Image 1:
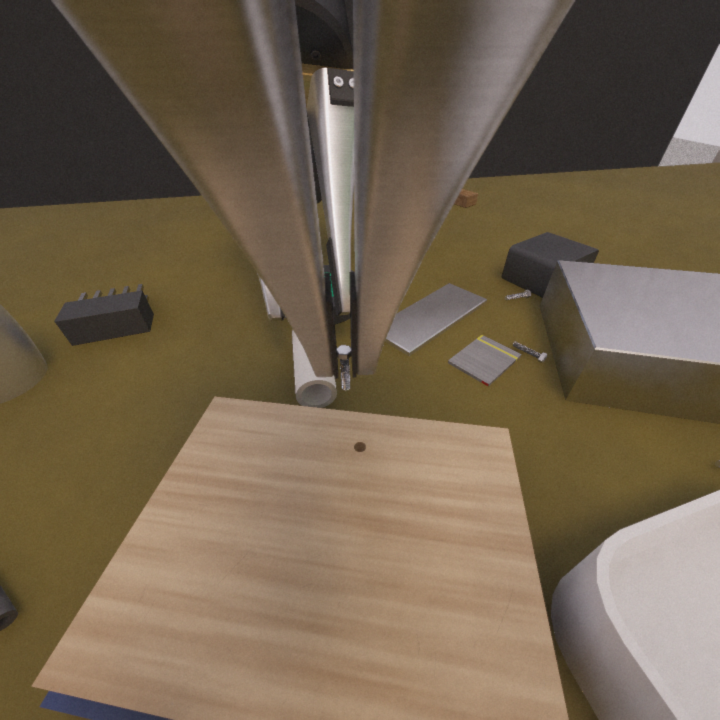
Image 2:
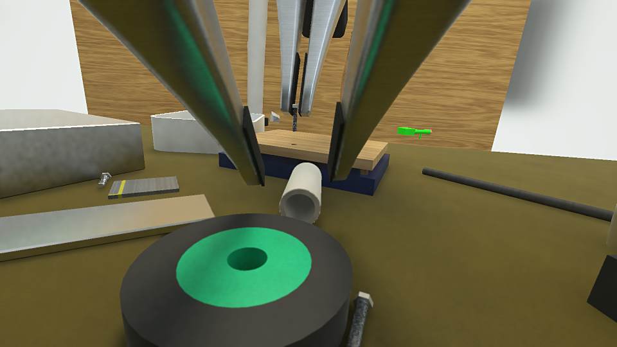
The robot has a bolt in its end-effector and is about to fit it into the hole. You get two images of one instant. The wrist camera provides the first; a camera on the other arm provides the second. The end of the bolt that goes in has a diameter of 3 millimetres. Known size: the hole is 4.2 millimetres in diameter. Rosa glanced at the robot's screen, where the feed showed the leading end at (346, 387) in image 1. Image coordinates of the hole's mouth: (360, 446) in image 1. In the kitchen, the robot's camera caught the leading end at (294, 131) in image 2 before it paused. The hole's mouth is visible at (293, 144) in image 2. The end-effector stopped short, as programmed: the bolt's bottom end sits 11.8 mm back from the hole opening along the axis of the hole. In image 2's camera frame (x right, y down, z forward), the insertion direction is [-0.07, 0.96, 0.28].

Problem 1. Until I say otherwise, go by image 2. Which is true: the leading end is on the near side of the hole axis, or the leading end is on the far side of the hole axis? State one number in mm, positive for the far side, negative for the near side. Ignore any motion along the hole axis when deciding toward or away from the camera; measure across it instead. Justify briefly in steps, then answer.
Image 2: leading end at (294, 131), hole at (293, 144)
Image 1: leading end at (346, 387), hole at (360, 446)
Let g be the gap along the axis, d the offset away from image 2's camera, and s the offset to the right in image 2
s ≈ -0.1 mm
In image 2 it looks 8.6 mm out along the axis: 0.98 g + 0.17 d = 8.6
In image 1 it looks 20.6 mm out along the axis: 0.57 g - 0.79 d - 0.21 s = 20.6
Solving: g = 11.8 mm, d = -17.5 mm
Final answer: -17.5
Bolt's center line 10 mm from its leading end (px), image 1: (344, 366)
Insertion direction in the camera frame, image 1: [0.01, 0.75, 0.67]
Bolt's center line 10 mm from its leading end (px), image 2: (295, 116)
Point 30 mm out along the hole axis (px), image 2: (296, 102)
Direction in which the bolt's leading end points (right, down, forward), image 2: [-0.07, 0.96, 0.28]
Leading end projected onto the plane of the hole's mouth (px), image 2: (293, 149)
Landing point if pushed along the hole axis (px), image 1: (347, 409)
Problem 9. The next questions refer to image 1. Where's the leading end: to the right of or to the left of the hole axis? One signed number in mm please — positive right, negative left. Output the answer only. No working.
-4.0
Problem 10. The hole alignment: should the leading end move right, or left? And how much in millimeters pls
Right, 4.0 mm
